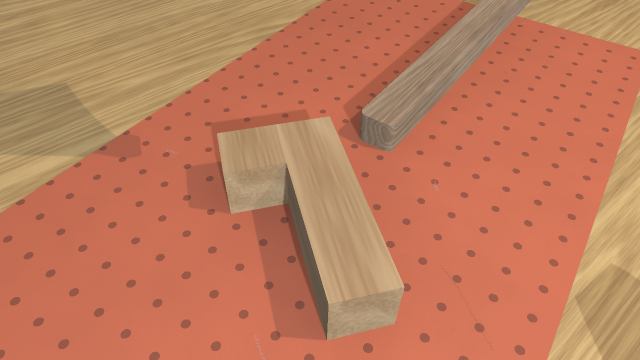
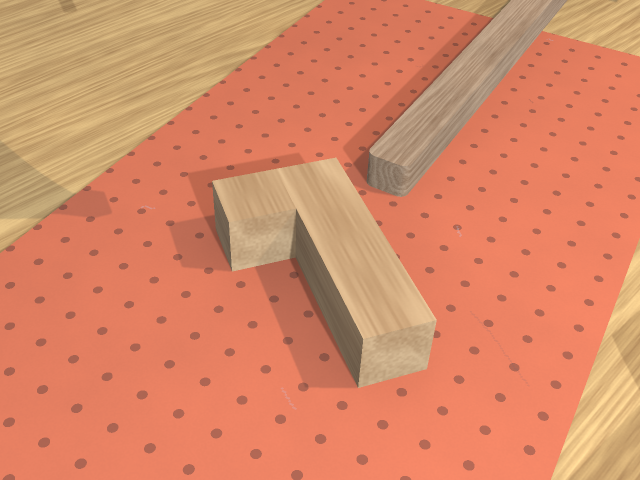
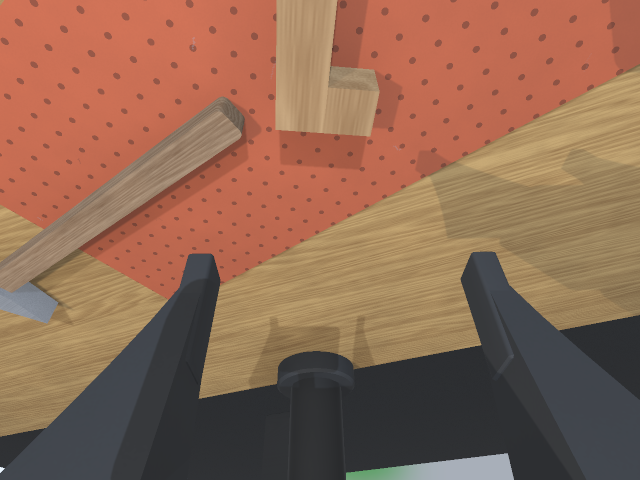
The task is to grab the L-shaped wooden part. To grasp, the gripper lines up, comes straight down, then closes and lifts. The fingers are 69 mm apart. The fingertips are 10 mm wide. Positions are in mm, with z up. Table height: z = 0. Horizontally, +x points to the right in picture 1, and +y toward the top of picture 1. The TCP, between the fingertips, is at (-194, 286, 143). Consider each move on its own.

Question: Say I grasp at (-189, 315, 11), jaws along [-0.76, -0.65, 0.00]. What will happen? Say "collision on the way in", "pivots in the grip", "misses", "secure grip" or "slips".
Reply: collision on the way in

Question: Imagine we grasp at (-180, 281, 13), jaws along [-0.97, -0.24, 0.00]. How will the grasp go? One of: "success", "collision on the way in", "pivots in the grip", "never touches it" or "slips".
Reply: success

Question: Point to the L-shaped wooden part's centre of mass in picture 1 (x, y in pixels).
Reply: (310, 203)

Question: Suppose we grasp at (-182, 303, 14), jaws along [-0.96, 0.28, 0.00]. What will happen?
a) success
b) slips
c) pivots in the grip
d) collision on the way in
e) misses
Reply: d

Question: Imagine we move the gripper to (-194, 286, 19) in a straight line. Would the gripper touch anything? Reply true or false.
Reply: false

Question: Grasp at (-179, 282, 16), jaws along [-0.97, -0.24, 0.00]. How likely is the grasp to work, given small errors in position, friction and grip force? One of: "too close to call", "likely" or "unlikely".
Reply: likely
